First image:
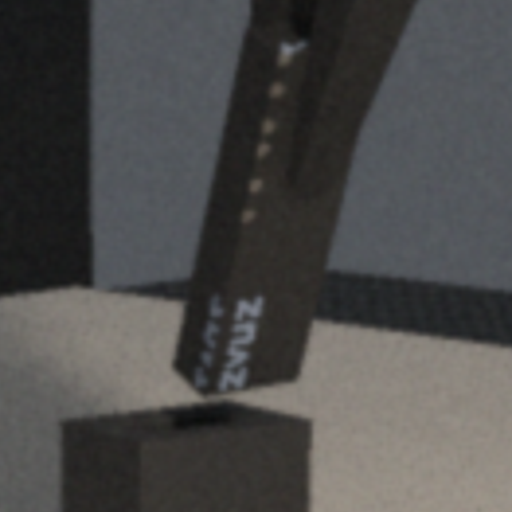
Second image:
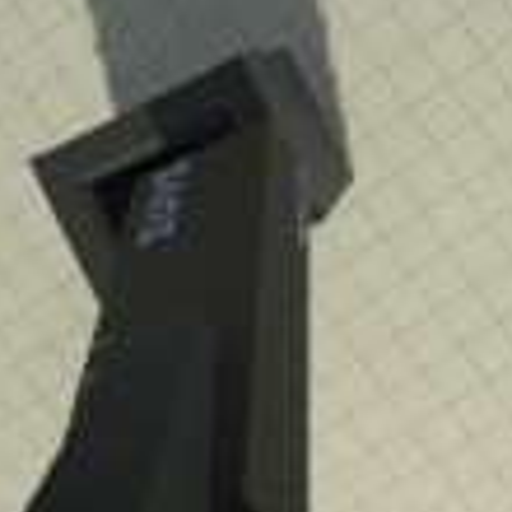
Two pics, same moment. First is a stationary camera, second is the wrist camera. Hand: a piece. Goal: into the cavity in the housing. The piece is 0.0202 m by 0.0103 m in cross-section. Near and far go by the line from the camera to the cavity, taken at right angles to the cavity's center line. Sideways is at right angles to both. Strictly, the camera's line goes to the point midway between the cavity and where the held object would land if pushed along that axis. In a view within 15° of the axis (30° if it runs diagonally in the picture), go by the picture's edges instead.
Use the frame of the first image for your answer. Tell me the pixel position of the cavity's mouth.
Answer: (184, 419)

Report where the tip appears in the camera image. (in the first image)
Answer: (234, 375)

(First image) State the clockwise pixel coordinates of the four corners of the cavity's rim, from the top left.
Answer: (112, 421), (216, 408), (257, 418), (151, 431)

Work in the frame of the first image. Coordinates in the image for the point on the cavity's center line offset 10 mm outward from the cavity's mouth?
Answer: (185, 363)

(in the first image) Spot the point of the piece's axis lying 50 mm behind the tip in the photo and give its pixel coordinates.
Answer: (293, 119)

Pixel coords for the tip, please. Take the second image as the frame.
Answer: (223, 177)

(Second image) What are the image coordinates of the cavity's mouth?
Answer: (170, 190)

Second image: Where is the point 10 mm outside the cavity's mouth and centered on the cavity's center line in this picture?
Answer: (150, 201)

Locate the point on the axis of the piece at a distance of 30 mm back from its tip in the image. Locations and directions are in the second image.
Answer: (203, 314)

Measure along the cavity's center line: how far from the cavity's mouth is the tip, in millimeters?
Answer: 7.0 mm

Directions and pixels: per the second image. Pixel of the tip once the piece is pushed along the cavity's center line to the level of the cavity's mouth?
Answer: (234, 171)

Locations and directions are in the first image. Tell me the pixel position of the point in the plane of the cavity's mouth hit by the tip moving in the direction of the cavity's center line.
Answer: (234, 415)

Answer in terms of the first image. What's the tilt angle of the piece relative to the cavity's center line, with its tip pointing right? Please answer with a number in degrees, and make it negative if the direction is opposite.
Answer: -11

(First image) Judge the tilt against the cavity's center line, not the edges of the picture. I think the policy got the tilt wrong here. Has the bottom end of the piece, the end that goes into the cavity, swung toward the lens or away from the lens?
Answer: away

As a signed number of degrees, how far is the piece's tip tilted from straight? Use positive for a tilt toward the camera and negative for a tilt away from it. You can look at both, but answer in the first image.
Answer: -21°

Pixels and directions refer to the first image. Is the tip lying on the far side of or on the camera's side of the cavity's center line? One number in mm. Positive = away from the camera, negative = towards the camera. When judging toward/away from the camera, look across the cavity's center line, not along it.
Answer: 4.4

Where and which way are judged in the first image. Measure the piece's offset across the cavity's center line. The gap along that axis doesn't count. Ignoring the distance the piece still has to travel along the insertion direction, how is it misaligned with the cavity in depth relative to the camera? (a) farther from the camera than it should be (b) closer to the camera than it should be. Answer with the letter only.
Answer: a

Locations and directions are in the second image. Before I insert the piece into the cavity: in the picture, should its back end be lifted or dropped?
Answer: Lifted

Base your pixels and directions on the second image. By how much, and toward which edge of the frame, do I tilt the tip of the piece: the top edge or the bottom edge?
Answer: 23° toward the bottom edge
